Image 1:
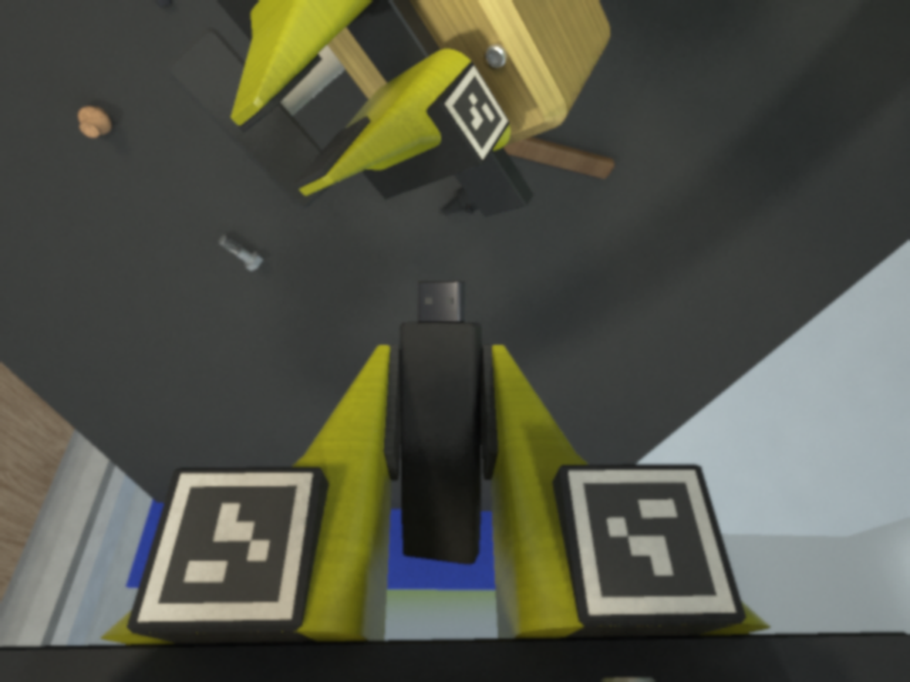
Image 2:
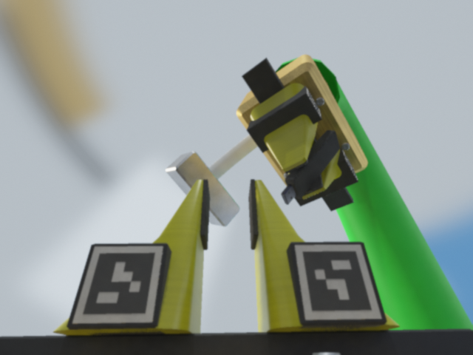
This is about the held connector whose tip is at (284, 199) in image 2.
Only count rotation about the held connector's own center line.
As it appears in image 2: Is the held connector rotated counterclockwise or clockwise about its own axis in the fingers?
Clockwise
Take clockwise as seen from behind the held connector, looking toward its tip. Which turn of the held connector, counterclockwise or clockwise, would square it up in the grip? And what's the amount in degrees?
Clockwise, 17 degrees
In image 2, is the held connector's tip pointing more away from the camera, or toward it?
Toward
